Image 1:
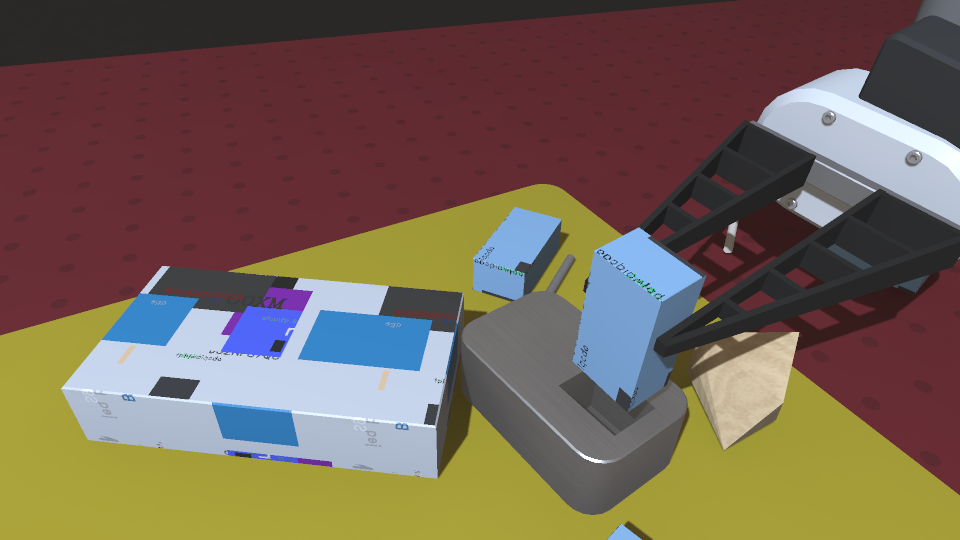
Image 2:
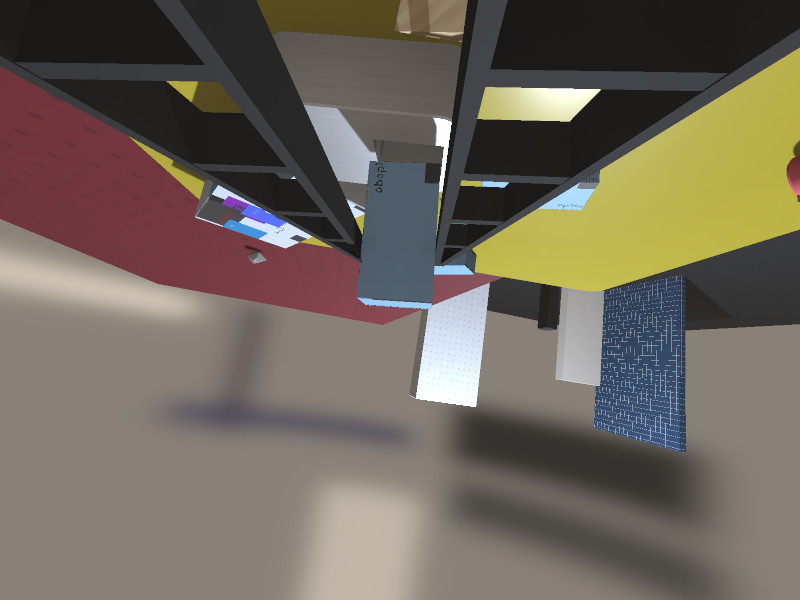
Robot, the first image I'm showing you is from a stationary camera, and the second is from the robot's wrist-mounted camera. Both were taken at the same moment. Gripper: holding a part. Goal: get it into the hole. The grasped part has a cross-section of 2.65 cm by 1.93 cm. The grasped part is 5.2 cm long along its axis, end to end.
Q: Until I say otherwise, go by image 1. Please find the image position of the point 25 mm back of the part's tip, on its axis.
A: (632, 324)
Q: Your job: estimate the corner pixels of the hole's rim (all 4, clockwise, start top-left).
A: (558, 385), (599, 361), (655, 408), (614, 436)
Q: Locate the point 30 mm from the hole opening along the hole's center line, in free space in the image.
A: (619, 334)
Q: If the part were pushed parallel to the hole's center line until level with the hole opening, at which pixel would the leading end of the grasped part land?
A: (614, 392)
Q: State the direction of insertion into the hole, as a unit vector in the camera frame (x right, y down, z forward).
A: [-0.02, 0.79, 0.61]
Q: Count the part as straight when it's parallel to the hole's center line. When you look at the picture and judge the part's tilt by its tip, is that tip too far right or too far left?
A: The tip is too far left.
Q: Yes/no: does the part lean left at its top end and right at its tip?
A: no
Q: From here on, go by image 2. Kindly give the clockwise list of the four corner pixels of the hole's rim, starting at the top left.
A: (373, 139), (444, 146), (440, 176), (379, 169)
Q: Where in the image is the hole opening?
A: (409, 158)
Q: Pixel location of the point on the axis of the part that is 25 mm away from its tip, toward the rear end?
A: (401, 235)
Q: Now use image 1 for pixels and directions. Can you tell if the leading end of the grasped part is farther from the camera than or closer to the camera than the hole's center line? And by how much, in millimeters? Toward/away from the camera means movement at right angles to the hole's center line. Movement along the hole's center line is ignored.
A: 2.8 mm farther
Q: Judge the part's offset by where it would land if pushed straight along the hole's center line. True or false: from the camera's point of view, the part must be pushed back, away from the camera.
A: False
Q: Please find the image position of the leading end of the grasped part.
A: (618, 373)
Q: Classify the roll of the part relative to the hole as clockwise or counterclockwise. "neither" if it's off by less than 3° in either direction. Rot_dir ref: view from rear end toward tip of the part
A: neither
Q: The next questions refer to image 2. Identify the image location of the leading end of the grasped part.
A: (406, 175)
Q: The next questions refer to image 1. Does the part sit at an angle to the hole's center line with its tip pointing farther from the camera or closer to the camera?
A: farther
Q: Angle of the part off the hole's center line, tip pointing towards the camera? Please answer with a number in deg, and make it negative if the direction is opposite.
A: -5
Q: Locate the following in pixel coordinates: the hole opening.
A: (606, 396)
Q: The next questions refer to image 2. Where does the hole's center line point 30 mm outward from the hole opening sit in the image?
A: (397, 226)
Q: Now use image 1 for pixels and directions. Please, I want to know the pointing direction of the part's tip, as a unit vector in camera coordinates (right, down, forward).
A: [-0.03, 0.73, 0.68]
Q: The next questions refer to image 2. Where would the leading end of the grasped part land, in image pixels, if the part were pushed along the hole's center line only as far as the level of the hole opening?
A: (409, 153)
